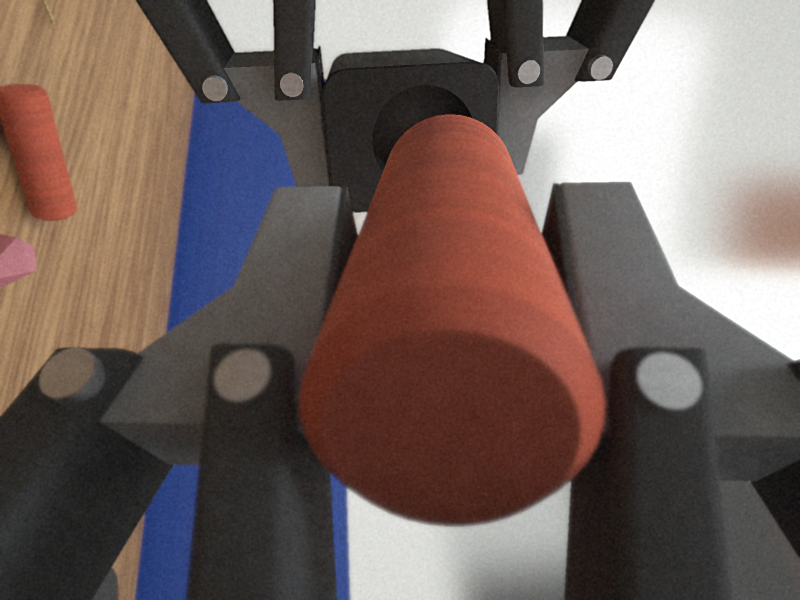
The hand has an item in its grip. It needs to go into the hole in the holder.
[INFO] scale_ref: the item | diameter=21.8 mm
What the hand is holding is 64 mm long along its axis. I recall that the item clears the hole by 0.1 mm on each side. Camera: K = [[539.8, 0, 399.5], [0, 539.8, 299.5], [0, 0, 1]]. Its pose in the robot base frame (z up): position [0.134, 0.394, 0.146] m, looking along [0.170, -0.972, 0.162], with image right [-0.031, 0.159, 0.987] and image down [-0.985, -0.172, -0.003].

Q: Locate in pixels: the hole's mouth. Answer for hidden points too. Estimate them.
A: (424, 140)
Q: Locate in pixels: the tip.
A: (448, 177)
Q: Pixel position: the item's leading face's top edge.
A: (450, 124)
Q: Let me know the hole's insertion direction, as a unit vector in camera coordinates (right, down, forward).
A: [-0.08, -0.46, 0.88]
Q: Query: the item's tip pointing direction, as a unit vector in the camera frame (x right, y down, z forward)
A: [0.08, -0.48, 0.87]
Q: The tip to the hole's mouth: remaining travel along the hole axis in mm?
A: Unclear from nearly end-on: about 15 to 28 mm. A look from the side would help.
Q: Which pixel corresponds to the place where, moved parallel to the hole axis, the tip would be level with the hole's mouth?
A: (429, 147)
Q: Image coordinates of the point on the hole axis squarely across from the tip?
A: (441, 169)
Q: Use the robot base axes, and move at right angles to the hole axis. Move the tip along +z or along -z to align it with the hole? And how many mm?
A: 1.3 mm -z
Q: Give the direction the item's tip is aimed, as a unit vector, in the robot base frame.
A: [0.62, -0.75, 0.22]
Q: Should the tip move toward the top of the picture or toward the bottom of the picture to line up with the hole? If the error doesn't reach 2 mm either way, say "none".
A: none
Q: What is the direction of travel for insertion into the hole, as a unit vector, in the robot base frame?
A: [0.61, -0.79, 0.06]
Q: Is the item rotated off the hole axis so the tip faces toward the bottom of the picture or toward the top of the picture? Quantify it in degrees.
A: 1° up
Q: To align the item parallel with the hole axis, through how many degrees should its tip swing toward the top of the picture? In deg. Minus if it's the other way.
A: -1
